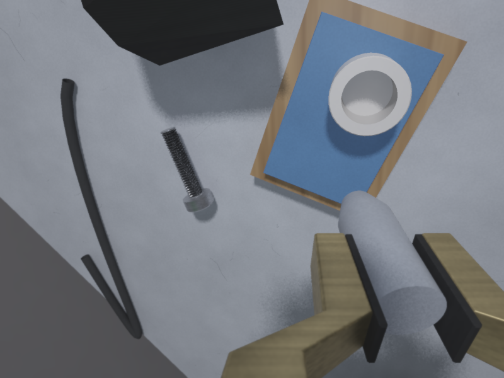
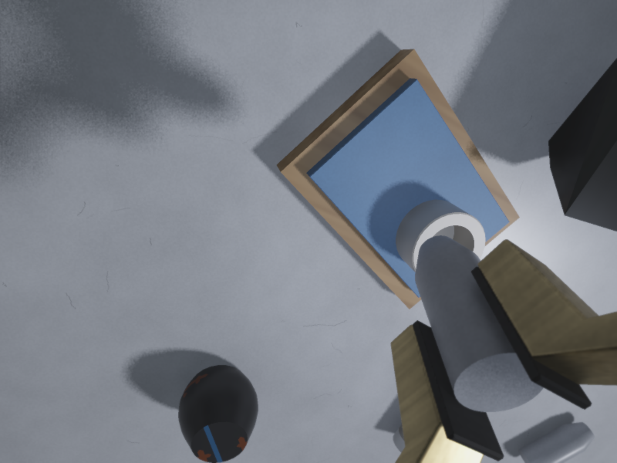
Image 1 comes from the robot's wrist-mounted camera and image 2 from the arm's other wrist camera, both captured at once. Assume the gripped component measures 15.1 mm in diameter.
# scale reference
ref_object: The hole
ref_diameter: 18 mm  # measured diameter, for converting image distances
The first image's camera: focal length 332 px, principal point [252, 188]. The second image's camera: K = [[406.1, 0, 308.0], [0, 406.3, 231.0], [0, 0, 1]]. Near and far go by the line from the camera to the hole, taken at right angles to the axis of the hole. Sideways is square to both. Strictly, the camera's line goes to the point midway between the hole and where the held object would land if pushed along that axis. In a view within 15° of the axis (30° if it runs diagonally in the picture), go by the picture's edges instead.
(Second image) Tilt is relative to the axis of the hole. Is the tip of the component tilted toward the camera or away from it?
away
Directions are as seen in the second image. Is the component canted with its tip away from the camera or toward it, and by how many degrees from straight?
Tip away from the camera, 4°
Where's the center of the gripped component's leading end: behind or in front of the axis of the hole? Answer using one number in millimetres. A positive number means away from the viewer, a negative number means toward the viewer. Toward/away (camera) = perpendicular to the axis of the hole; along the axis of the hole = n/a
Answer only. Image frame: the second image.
-25.9
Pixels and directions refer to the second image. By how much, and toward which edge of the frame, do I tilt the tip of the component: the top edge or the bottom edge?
15° toward the bottom edge
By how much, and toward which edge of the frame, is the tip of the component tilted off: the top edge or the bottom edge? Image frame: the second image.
15° toward the top edge
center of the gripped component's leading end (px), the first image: [356, 203]
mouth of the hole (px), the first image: [368, 98]
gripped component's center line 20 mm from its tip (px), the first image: [377, 248]
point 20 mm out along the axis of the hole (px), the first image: [372, 112]
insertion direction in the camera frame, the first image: [0.25, -0.43, 0.87]
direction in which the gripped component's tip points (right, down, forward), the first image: [0.00, -0.53, 0.85]
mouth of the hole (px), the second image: [449, 250]
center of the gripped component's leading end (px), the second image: [437, 251]
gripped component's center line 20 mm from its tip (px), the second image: [463, 306]
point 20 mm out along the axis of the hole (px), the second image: [486, 279]
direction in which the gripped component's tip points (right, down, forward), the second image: [0.00, -0.53, 0.85]
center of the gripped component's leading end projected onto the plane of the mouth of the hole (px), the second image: [393, 213]
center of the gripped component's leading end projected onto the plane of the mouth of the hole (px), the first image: [354, 168]
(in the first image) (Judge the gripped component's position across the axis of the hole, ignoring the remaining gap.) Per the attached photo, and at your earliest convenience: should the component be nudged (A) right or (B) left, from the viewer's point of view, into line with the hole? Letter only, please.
A
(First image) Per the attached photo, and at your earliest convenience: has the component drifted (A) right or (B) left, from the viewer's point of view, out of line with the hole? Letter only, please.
B
